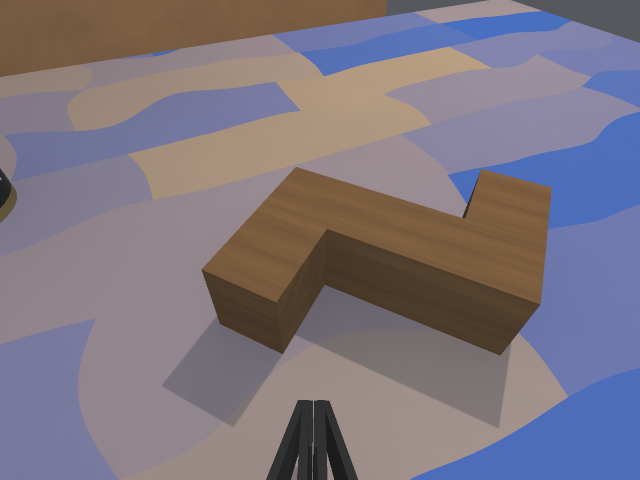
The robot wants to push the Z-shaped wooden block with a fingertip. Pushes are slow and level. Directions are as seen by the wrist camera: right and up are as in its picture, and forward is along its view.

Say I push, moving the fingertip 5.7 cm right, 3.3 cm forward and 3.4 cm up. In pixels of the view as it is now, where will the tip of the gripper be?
(475, 275)

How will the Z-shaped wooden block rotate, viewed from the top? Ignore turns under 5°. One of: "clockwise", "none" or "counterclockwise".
counterclockwise

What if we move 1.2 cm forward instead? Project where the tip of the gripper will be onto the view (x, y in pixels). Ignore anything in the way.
(314, 397)

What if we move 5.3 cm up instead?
(313, 216)

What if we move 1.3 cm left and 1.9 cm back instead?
(251, 457)
